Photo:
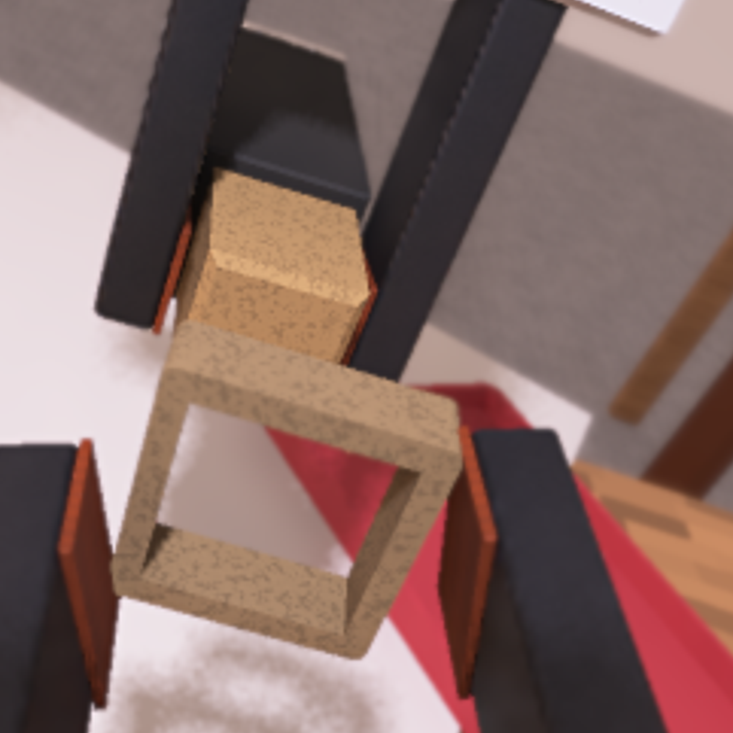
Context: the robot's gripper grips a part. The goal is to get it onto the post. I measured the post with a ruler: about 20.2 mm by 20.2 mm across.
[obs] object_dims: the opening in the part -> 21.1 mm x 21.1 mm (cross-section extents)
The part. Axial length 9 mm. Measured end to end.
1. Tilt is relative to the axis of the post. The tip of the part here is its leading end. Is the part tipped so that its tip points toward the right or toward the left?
Its tip points toward the right.
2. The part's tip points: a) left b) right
b
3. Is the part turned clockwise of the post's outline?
No.
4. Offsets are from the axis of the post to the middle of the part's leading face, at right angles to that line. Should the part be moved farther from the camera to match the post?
Yes
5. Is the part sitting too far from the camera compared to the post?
No
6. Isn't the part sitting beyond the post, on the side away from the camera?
No
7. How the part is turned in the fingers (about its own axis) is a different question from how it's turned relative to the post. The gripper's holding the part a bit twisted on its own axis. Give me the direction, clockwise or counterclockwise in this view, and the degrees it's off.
Clockwise, 18°
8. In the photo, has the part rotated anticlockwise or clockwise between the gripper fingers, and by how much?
It has rotated 18° clockwise between the fingers.
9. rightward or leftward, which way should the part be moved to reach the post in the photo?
leftward
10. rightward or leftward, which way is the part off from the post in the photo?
rightward
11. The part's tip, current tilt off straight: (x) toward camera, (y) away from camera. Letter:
y
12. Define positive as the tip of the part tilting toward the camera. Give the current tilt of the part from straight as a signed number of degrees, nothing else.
-4
